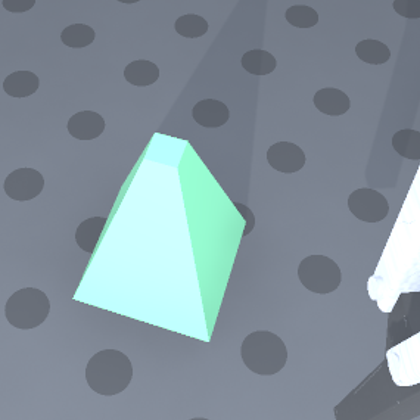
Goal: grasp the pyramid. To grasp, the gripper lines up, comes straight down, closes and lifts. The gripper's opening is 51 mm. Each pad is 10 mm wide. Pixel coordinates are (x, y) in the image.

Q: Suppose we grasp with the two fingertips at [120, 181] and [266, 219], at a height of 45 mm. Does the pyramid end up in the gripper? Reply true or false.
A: true
